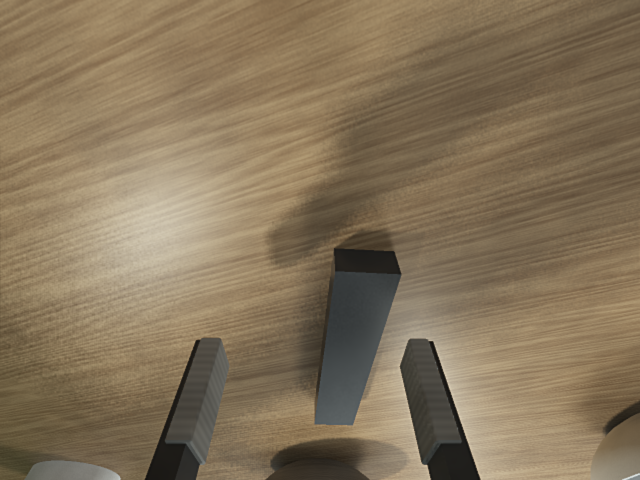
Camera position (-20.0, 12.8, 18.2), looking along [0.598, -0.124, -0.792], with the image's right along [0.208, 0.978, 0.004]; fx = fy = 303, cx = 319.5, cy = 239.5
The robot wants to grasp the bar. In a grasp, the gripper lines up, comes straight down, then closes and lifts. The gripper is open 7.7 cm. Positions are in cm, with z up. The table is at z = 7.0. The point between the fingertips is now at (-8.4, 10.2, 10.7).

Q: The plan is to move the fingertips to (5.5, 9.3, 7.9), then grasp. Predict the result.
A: It's held firmly, and lifts cleanly.

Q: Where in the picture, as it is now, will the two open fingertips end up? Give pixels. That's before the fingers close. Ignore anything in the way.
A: (294, 418) and (391, 418)
